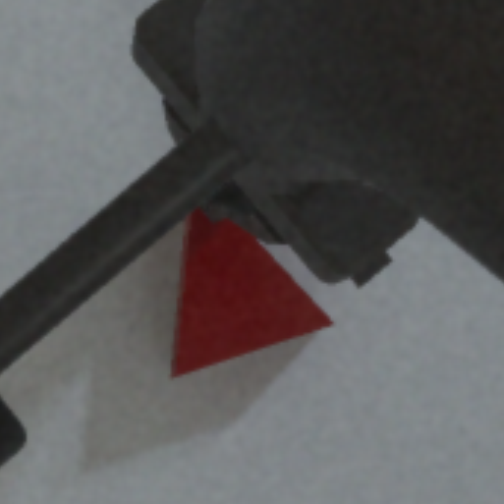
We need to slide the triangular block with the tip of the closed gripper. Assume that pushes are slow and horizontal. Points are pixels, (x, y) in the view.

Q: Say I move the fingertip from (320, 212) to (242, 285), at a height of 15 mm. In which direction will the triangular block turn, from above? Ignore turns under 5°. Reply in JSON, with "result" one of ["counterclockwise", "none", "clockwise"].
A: {"result": "none"}
